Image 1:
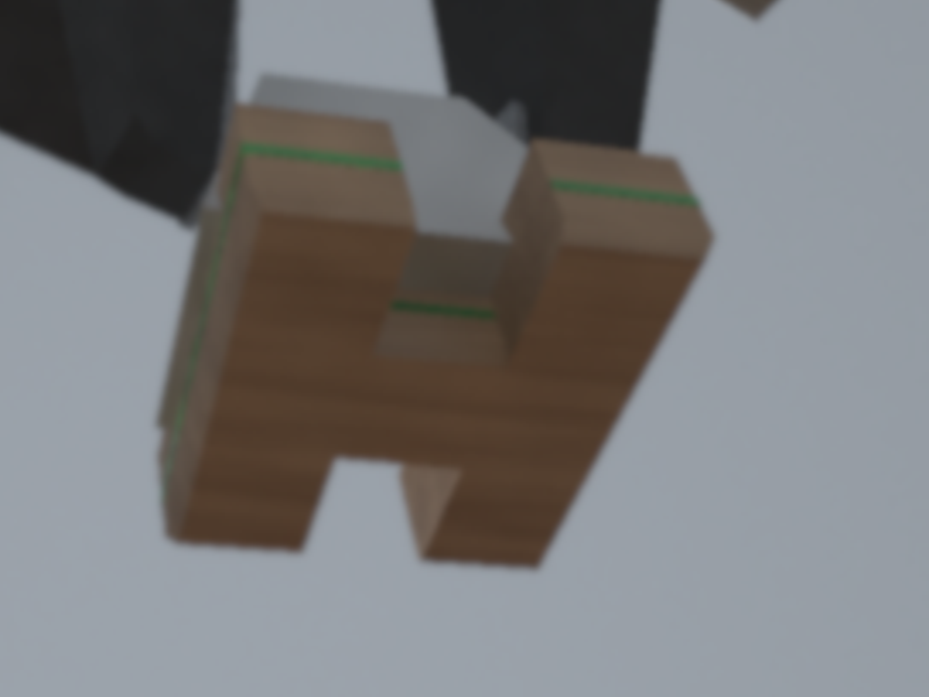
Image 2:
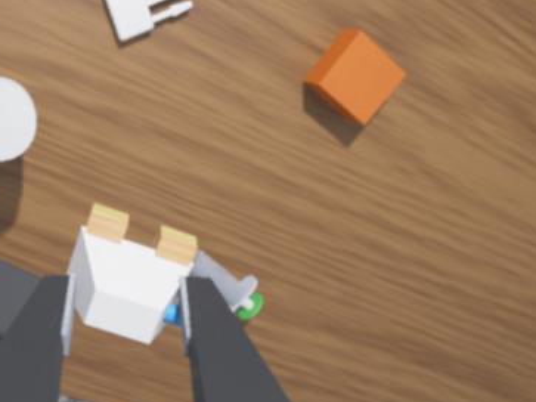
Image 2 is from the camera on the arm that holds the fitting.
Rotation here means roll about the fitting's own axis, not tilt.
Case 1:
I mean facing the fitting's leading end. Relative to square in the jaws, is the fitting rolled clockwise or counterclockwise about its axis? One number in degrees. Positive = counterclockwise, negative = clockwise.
18

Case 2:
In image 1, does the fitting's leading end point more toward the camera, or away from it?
Toward

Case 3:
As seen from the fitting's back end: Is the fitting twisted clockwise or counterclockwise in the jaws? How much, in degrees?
Clockwise, 18°

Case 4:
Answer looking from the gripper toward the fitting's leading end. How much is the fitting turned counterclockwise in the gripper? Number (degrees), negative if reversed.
-18

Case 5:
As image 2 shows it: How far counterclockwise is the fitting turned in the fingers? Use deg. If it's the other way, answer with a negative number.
-18
